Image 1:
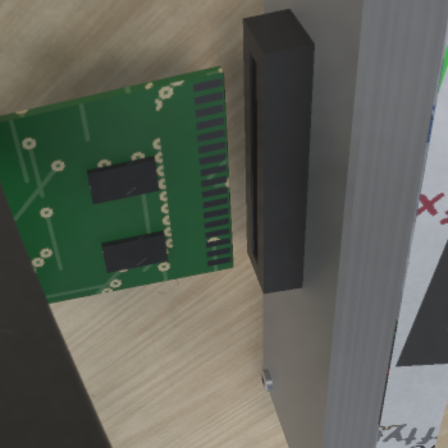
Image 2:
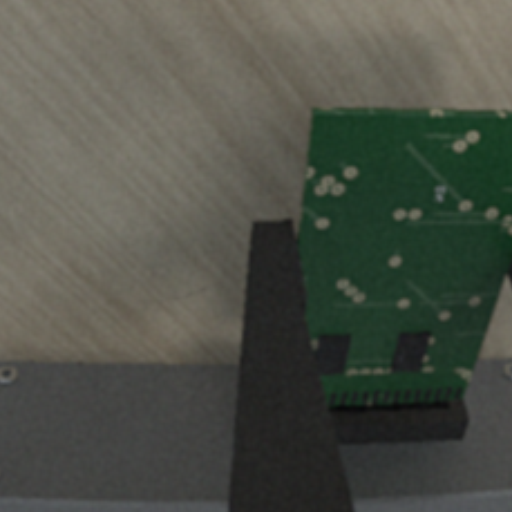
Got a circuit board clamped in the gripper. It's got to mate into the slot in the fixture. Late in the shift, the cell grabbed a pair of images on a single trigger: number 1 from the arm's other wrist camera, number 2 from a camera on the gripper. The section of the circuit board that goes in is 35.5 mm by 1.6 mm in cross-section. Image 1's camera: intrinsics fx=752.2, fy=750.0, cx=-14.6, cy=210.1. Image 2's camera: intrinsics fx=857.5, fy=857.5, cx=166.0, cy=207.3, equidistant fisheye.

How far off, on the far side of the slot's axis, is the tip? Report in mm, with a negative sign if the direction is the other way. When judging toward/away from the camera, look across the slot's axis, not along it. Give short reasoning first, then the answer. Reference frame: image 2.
Image 2: tip at (371, 401), slot at (356, 405)
Image 1: tip at (228, 176), slot at (254, 168)
Let g be the gap along the axis, d the offset away from image 2's camera, and s the offset to the right in image 2
s ≈ 2.6 mm
In image 2 it looks 1.4 mm out along the axis: 0.67 g + 0.74 d - 0.01 s = 1.4
In image 1 it looks 3.6 mm out along the axis: 0.98 g + 0.1 d - 0.17 s = 3.6
Solving: g = 4.3 mm, d = -2.0 mm
Answer: -2.0

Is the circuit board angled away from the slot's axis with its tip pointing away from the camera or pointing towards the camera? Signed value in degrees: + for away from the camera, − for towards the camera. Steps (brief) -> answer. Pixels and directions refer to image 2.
Tip at (371, 401)
50 mm back along its center line: (423, 183)
If it were straight, that would be at (422, 175)
The difference has a component of 6.9 px towards the camera
At about 3.67 px/mm, that's 6.9 / 3.67 = 1.9 mm
Its back end leans asin(1.9 / 50) = 2° that way, so its tip points away from the camera
Answer: 2

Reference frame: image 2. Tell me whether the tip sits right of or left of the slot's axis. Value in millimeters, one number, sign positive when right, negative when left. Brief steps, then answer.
Tip at (371, 401), slot at (356, 405)
Gap along the axis ≈ 4.3 mm
Pushed straight in, it lands at (368, 415)
Its miss has a component of 13.5 px right
Scale that way ≈ 5.23 px/mm
Offset = 13.5 / 5.23 = 2.6 mm
Answer: 2.6
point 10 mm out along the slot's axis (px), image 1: (184, 181)
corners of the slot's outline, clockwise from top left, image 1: (249, 53), (256, 64), (257, 264), (252, 251)
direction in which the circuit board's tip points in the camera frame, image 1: [0.97, -0.21, -0.12]
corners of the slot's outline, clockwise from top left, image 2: (260, 400), (446, 396), (449, 407), (261, 412)
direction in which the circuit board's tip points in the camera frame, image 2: [0.01, 0.78, 0.62]
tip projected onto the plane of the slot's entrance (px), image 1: (259, 170)

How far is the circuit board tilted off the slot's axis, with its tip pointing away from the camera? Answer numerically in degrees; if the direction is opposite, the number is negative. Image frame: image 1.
1

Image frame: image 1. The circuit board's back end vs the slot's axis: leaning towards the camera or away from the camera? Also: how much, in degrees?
towards, 1°
